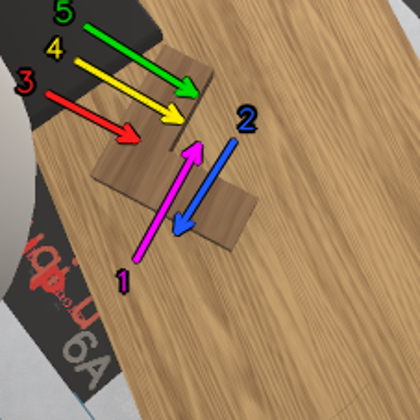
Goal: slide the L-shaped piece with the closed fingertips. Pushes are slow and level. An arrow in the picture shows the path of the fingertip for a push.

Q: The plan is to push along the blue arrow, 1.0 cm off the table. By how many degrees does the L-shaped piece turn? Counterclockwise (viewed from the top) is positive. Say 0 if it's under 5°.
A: -44

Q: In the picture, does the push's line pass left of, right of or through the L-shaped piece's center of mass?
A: Right of it

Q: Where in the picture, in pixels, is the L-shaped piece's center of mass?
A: (171, 154)

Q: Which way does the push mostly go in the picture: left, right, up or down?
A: down
